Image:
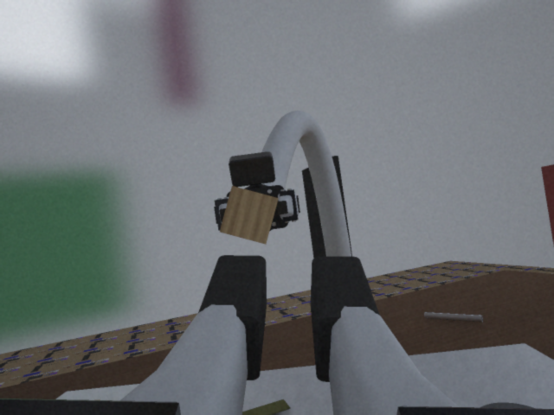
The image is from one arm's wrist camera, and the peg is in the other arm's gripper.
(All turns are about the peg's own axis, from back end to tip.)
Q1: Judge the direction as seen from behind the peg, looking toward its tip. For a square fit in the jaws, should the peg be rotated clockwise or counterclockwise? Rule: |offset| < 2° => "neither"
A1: Clockwise
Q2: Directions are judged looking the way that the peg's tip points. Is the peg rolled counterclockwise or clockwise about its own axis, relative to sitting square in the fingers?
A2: Counterclockwise
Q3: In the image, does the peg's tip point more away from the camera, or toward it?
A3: Toward
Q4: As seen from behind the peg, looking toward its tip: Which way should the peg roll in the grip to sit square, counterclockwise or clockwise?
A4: Clockwise
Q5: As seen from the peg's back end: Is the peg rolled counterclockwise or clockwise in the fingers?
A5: Counterclockwise
